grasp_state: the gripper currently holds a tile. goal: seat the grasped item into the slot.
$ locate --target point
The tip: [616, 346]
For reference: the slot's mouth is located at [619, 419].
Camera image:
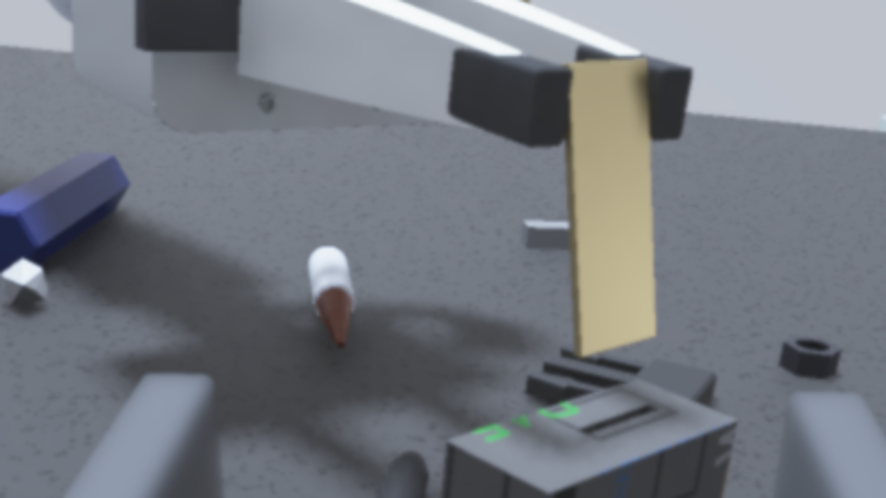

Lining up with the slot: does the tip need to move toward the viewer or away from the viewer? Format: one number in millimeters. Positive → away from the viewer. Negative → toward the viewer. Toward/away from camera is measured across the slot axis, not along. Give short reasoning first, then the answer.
Tip at [616, 346], slot at [619, 419]
Gap along the axis ≈ 16.9 mm
Pushed straight in, it lands at [604, 420]
Its miss has a component of 3.9 px toward the viewer
Scale that way ≈ 1.79 px/mm
Offset = 3.9 / 1.79 = 2.2 mm
Answer: 2.2
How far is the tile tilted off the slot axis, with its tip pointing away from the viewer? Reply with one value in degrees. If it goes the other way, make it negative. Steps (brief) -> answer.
If it were straight, the tile would be seen about 71° from end-on
It's seen about 79° from end-on
Its upper end leans 79 - 71 = 8° away from the viewer, so its tip points toward the viewer
Answer: -8
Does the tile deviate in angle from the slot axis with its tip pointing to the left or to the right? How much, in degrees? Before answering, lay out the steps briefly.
Tip at [616, 346]
50 mm back along its center line: [606, 96]
If it were straight, that would be at [653, 100]
The difference has a component of 47.9 px to the left
At about 5.19 px/mm, that's 47.9 / 5.19 = 9.2 mm
Its upper end leans asin(9.2 / 50) = 11° that way, so its tip points to the right
Answer: 11° right
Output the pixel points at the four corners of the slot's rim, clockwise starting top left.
[576, 429], [648, 404], [660, 409], [587, 434]
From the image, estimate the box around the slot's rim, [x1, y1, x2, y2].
[576, 404, 660, 434]
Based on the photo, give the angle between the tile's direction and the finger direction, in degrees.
75
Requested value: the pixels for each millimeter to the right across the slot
4.7
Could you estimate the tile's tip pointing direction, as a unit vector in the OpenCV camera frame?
[0.07, 0.97, 0.25]
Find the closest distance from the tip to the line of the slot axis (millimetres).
3.7
